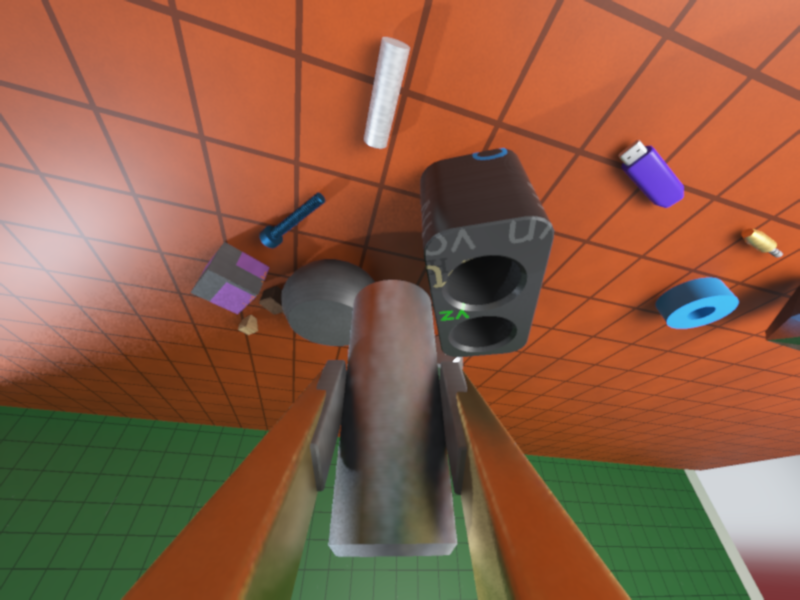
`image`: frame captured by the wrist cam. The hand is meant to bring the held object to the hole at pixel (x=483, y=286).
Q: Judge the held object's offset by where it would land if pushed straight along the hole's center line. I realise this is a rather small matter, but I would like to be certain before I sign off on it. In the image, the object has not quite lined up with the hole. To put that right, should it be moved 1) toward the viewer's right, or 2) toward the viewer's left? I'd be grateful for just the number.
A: 1

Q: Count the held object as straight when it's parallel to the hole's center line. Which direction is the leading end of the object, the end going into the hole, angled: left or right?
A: left

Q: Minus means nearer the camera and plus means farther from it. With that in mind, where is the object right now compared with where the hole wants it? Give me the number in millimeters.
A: -7 mm

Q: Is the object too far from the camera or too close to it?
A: Too close to the camera, by 7 mm.

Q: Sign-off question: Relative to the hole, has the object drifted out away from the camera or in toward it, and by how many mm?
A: In toward the camera, 7 mm
